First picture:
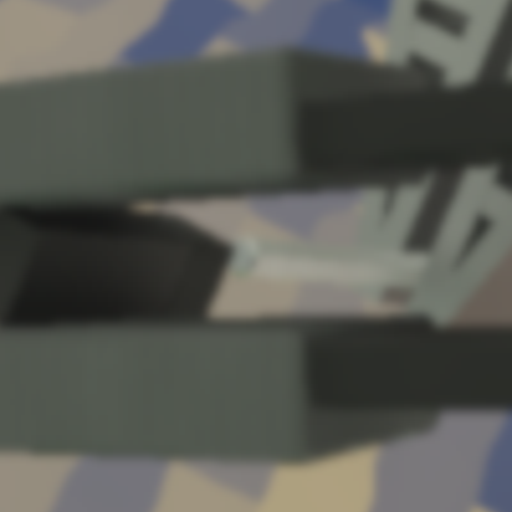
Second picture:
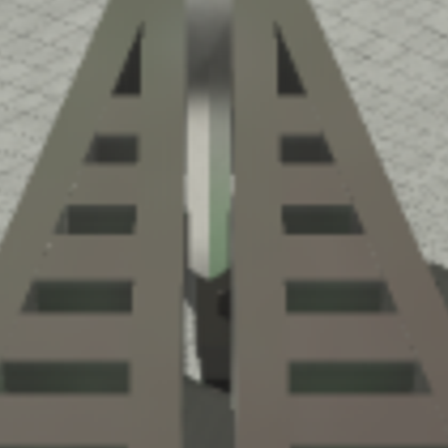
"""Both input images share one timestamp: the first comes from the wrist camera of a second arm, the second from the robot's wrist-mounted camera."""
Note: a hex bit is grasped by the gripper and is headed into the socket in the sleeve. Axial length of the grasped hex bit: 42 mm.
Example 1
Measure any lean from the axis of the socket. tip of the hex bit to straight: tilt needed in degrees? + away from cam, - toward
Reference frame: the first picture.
-6°
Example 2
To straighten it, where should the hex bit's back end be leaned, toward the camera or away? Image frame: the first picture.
It should be leaned away from the camera.
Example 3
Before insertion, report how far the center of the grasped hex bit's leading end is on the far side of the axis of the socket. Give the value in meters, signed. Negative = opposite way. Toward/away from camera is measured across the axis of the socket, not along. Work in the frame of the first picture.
0.001
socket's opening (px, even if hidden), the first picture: (185, 272)
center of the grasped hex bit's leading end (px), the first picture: (240, 256)
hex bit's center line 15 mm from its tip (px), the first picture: (349, 265)
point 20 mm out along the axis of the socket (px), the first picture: (319, 282)
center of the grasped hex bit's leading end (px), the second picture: (209, 260)
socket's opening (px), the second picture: (238, 302)
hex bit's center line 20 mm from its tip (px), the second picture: (209, 127)
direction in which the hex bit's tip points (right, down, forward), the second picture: [0.00, 0.70, 0.71]
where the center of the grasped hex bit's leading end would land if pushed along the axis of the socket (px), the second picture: (219, 316)
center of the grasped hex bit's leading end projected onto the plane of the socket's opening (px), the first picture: (176, 250)
